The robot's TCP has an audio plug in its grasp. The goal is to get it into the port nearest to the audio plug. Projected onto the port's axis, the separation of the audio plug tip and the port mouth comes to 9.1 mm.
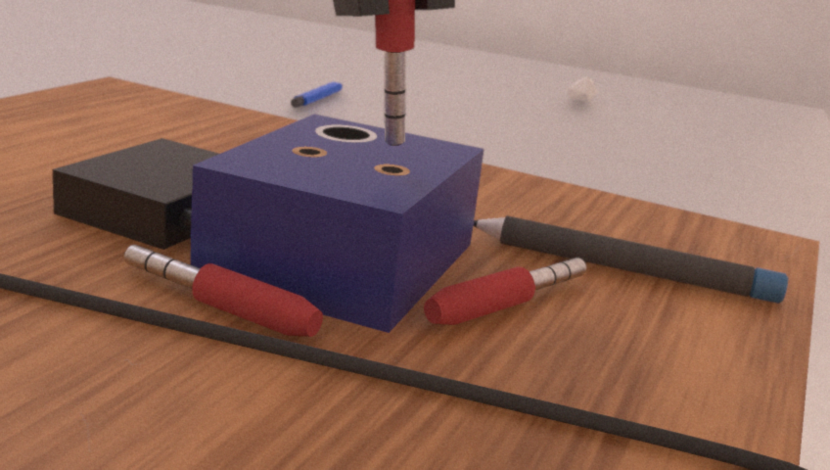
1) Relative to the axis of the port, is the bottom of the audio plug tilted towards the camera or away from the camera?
away

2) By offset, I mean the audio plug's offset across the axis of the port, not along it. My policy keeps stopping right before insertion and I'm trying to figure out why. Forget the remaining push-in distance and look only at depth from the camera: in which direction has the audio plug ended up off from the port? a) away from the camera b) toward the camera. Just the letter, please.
b

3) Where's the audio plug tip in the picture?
[394, 143]

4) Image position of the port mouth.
[392, 169]

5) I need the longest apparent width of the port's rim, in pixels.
22

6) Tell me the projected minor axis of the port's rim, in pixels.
7

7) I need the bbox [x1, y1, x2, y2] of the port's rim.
[380, 166, 403, 173]

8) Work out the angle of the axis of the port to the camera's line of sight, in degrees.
73

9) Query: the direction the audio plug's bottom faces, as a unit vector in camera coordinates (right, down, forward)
[-0.01, 0.89, 0.45]

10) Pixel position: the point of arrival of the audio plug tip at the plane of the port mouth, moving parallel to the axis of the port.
[391, 171]
